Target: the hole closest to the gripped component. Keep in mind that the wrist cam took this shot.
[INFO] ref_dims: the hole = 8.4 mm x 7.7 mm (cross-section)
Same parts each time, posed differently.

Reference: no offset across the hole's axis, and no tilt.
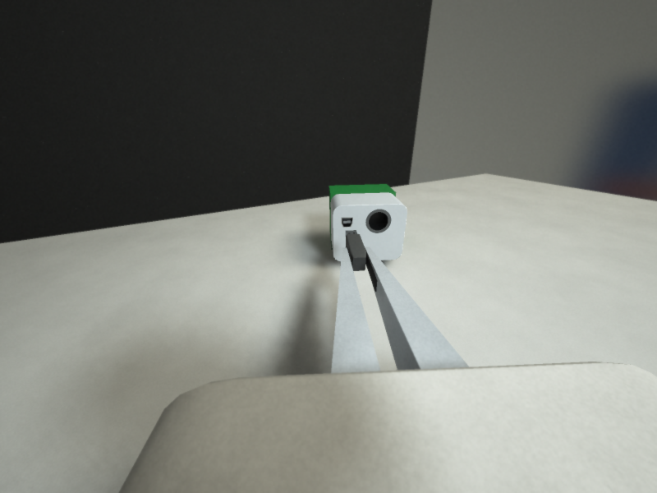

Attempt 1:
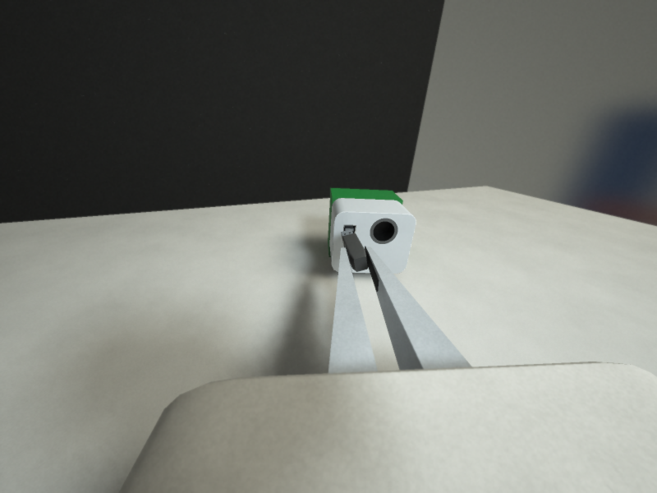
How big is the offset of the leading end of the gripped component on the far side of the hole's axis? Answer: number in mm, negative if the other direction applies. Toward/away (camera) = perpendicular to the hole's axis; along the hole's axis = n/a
1
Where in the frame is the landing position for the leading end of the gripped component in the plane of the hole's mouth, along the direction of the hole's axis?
[346, 232]
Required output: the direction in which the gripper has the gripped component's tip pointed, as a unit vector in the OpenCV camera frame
[-0.13, -0.44, 0.89]

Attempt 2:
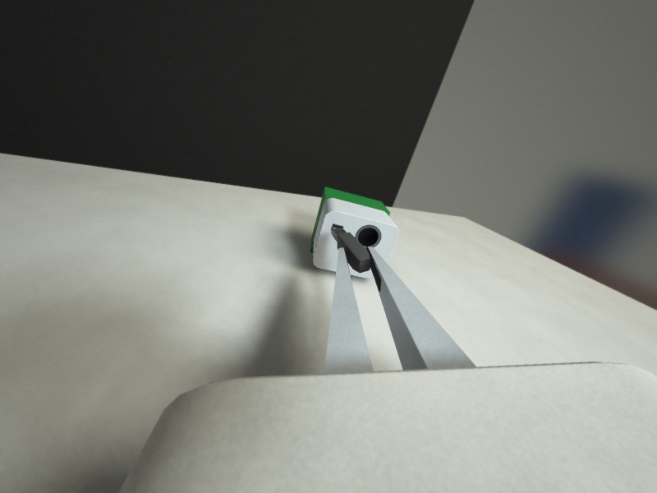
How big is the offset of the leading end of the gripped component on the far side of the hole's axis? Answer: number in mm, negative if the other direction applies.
-4
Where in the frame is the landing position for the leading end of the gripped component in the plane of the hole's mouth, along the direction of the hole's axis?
[335, 225]
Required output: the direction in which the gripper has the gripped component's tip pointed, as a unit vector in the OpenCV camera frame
[-0.36, -0.51, 0.78]

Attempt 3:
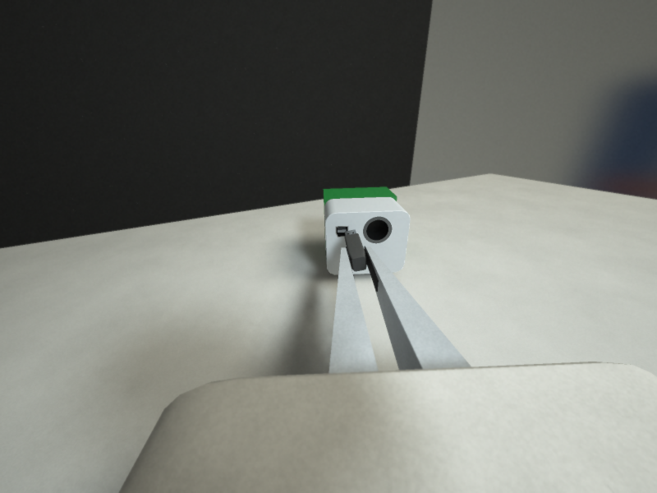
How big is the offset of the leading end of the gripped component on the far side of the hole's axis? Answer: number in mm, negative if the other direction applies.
4
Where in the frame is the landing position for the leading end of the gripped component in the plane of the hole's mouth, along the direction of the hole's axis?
[350, 234]
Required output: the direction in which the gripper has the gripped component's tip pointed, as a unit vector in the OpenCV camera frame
[-0.04, -0.45, 0.89]

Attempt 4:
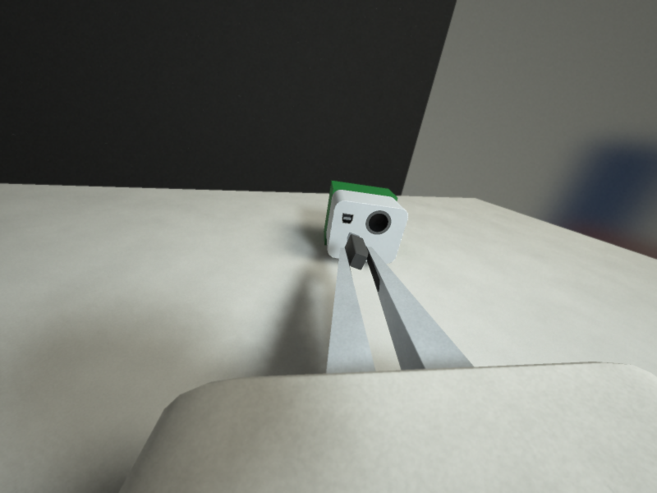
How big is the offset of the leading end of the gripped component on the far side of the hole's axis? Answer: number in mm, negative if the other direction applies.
7
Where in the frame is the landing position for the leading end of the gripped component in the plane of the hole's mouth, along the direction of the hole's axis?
[348, 226]
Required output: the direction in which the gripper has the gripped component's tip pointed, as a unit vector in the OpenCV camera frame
[0.01, -0.35, 0.94]

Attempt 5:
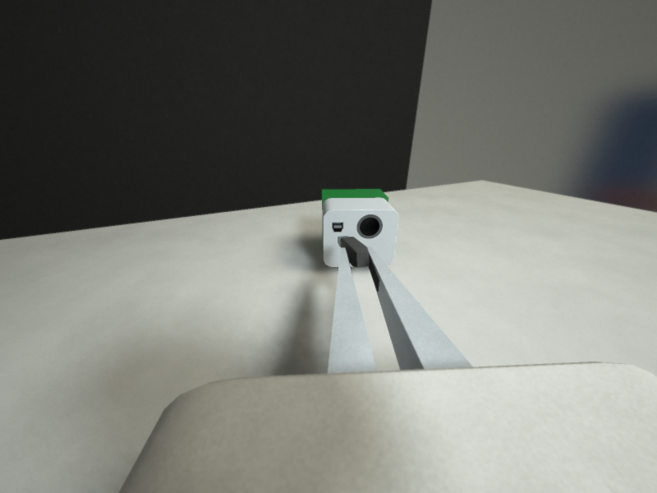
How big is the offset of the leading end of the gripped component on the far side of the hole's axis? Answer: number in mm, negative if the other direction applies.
3
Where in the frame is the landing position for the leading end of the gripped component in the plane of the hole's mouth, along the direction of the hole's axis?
[340, 229]
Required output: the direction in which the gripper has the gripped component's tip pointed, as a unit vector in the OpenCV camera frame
[-0.22, -0.28, 0.93]

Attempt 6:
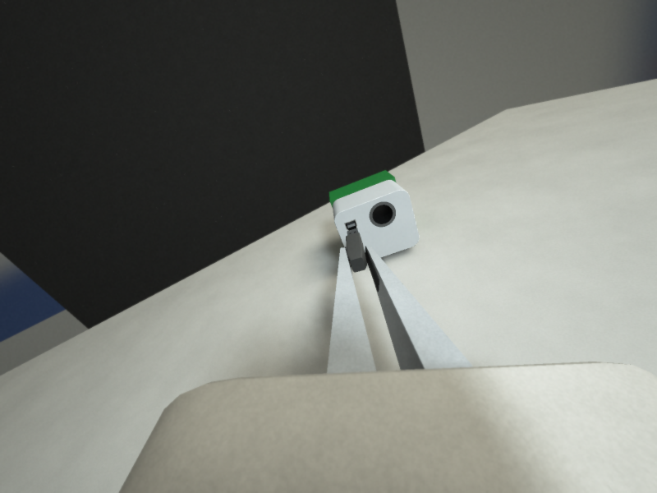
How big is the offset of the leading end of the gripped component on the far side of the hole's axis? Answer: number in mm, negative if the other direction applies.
-2
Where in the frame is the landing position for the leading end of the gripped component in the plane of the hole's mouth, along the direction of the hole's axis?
[350, 223]
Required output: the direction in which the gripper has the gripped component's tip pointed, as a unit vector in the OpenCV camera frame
[0.03, -0.47, 0.88]

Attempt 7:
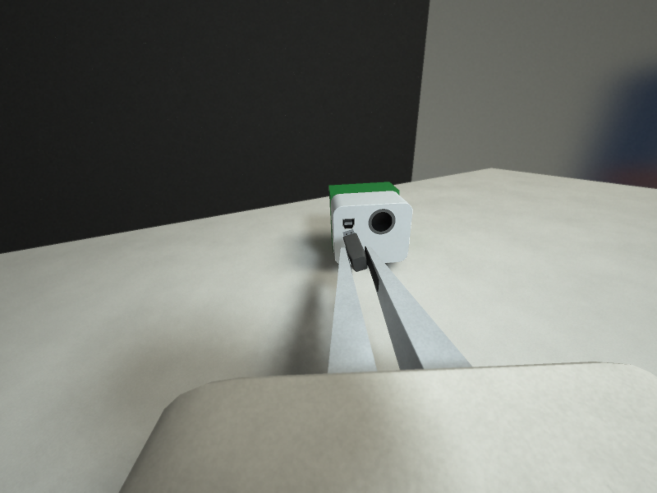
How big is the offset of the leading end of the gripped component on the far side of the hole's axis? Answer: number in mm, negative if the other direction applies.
3
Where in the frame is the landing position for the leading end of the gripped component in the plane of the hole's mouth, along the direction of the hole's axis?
[347, 227]
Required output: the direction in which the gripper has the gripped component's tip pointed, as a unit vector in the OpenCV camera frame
[-0.07, -0.44, 0.89]
